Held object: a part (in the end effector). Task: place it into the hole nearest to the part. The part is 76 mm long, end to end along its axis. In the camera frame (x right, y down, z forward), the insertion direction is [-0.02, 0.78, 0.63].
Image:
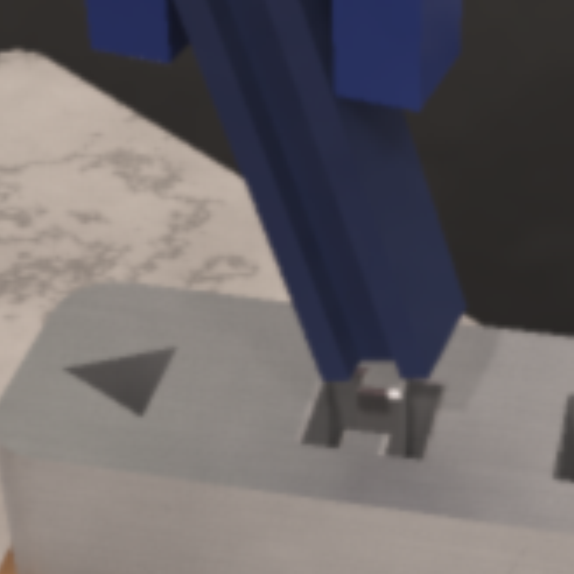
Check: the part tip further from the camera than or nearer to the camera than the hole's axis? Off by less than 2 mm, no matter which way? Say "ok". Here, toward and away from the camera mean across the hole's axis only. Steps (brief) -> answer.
Tip at [396, 349], hole at [373, 410]
Gap along the axis ≈ 12.3 mm
Pushed straight in, it lands at [395, 411]
Its miss has a component of 1.3 px nearer to the camera
Scale that way ≈ 4.02 px/mm
Offset = 1.3 / 4.02 = 0.3 mm
Final answer: ok

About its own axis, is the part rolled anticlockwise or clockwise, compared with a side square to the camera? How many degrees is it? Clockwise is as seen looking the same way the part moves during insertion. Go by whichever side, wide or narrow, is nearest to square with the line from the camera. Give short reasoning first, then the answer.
Across its tip, its midline runs from [350, 350] to [444, 347]
Square to the camera, that would run from [347, 366] to [446, 331]
So it's rolled about 31° clockwise
Final answer: Clockwise, 31°

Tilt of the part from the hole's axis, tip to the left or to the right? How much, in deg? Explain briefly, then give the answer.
Tip at [396, 349]
50 mm back along its center line: [292, 55]
If it were straight, that would be at [401, 53]
The difference has a component of 109.9 px to the left
At about 7.36 px/mm, that's 109.9 / 7.36 = 14.9 mm
Its rear end leans asin(14.9 / 50) = 17° that way, so its tip points to the right
Final answer: Right, 17°

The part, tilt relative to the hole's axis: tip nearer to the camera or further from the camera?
Nearer

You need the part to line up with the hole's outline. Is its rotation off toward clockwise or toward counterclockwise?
It's off toward clockwise.
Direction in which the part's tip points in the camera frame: [0.28, 0.79, 0.55]
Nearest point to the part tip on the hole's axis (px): [373, 347]
